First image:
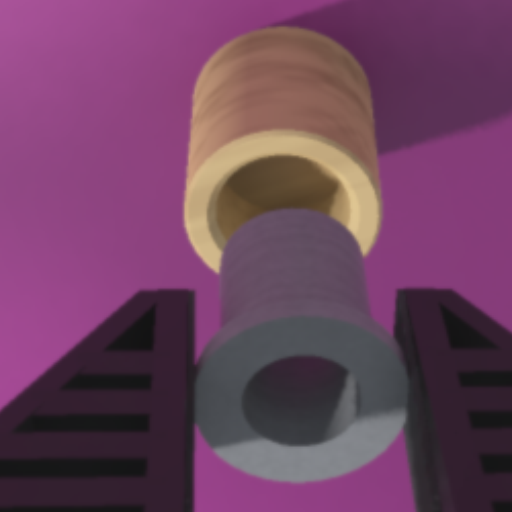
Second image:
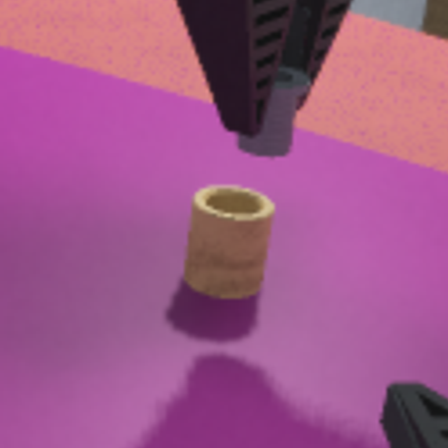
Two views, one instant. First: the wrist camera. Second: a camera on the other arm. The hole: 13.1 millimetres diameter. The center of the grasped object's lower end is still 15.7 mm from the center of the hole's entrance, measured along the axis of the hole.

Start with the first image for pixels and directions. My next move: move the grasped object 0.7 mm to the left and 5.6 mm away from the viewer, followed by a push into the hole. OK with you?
Not yet. Swing the grasped object's tail end 2° to the left, pivoting on its leading end. Then make that move, and slide it straight in.
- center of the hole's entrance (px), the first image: (283, 216)
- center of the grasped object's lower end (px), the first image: (291, 267)
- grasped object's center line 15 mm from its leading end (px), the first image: (300, 384)
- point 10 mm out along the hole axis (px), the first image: (283, 279)
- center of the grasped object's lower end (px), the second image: (263, 146)
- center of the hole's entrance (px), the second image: (233, 201)
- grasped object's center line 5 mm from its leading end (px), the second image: (265, 125)
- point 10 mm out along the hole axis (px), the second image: (239, 162)
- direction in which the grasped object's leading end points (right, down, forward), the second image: [-0.05, 0.87, 0.48]
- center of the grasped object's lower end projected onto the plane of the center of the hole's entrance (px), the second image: (254, 209)
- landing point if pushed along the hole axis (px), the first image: (290, 167)
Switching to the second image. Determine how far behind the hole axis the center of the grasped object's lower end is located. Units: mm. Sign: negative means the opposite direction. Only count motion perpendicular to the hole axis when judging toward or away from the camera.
-2.8
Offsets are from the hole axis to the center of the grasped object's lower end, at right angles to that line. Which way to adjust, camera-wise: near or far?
Far.
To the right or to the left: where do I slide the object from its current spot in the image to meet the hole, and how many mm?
To the left, 4.9 mm
